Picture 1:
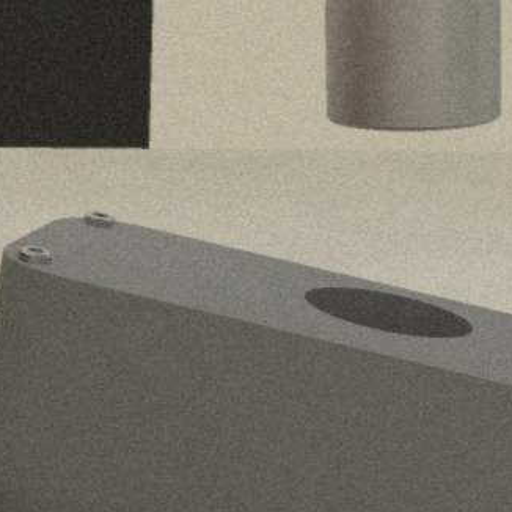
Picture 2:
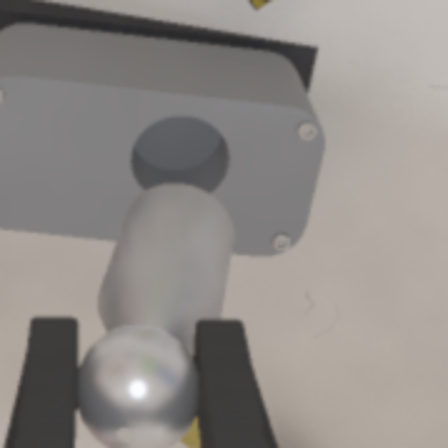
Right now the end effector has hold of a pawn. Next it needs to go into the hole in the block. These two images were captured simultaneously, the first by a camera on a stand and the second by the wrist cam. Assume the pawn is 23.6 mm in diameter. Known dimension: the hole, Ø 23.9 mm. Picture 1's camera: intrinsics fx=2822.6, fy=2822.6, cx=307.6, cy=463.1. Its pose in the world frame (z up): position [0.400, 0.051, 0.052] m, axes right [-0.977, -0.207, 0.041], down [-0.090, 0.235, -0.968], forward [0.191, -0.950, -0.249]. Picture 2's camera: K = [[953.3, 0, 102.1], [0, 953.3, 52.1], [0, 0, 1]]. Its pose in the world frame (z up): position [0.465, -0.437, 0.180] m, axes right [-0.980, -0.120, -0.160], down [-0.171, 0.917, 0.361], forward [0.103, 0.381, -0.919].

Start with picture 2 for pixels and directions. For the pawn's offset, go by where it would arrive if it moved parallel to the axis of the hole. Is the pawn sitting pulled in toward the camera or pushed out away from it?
Pushed out away from the camera, 2 mm.
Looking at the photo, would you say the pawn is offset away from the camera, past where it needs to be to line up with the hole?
Yes
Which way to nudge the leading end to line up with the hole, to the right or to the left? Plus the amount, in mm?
right, 2 mm
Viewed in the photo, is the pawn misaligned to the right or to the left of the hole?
Left
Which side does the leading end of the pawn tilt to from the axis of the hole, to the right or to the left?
right
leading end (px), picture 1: (413, 118)
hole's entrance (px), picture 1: (388, 312)
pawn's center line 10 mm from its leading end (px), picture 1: (413, 44)
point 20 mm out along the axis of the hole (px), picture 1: (417, 172)
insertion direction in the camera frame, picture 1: [-0.19, 0.94, 0.28]
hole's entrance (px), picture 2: (180, 160)
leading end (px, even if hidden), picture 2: (179, 230)
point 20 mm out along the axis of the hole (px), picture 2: (186, 204)
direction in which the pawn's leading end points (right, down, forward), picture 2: [0.22, -0.38, 0.90]
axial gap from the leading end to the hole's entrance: 27 mm
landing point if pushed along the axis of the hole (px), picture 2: (171, 167)
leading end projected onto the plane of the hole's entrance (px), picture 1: (373, 312)
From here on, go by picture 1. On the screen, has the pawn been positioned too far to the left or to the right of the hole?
It has been positioned too far to the left.
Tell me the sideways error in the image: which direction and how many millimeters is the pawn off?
Left, 2 mm
